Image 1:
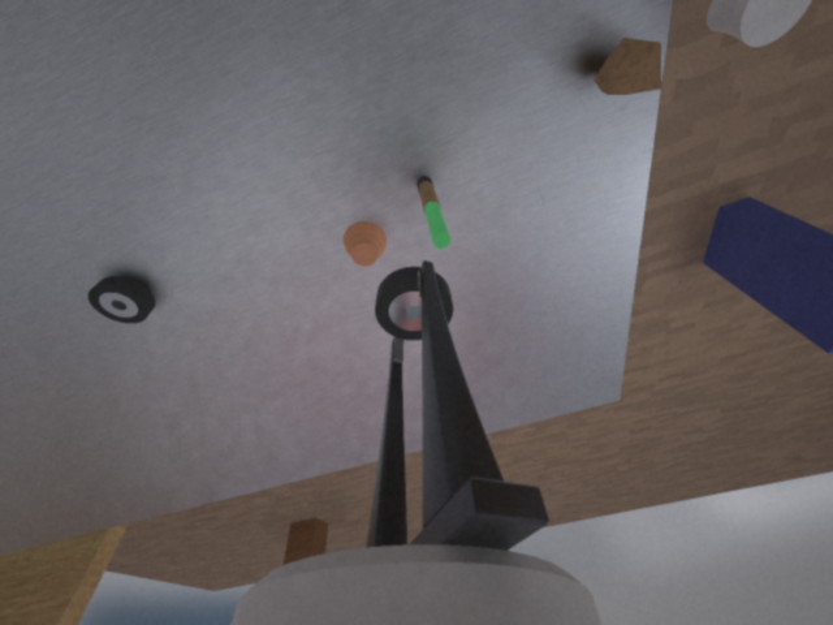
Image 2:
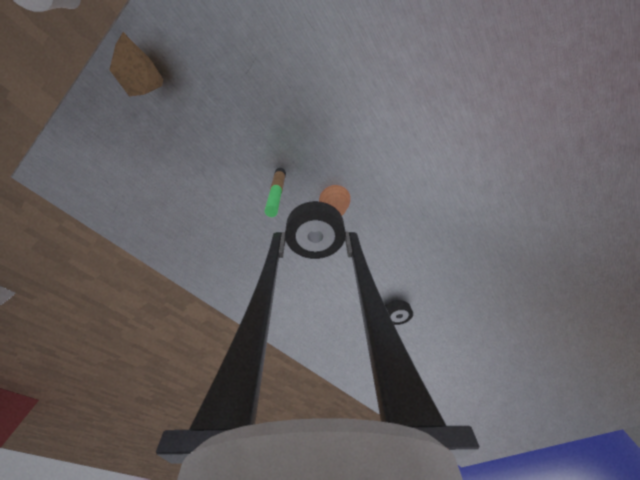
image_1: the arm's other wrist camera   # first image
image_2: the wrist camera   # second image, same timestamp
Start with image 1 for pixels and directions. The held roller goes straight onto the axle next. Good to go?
Not yet. Tilt the held roller's tail end 3° to the right and 3° further from the camera, pivoting on its leading end. Shift the held roller 20.3 mm to the right and 24.0 mm nearer to the camera. Then slide it straight on.
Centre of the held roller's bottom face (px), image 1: [413, 297]
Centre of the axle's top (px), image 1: [441, 240]
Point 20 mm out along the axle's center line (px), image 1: [448, 261]
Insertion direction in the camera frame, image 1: [-0.08, -0.66, 0.75]
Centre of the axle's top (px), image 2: [271, 211]
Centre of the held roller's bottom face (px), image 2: [315, 225]
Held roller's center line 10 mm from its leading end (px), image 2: [315, 234]
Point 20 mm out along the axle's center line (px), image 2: [267, 226]
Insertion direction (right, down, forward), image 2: [-0.04, -0.56, 0.83]
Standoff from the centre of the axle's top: 10.8 mm
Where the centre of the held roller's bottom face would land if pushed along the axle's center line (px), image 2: [314, 218]
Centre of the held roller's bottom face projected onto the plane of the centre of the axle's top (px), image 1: [412, 285]
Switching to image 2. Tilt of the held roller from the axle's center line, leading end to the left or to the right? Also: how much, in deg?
Right, 1°
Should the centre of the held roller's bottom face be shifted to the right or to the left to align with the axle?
Left
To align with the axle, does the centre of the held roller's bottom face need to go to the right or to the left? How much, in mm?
Left, 31.4 mm
